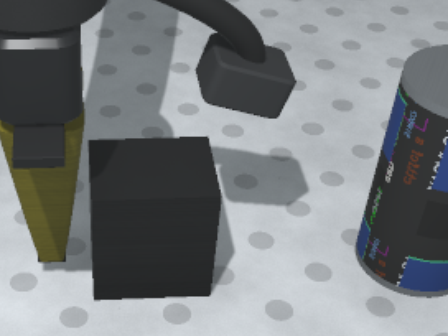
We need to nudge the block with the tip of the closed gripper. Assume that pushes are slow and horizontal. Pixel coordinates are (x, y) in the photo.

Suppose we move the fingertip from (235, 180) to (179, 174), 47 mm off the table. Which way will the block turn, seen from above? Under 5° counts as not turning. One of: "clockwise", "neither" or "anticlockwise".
anticlockwise
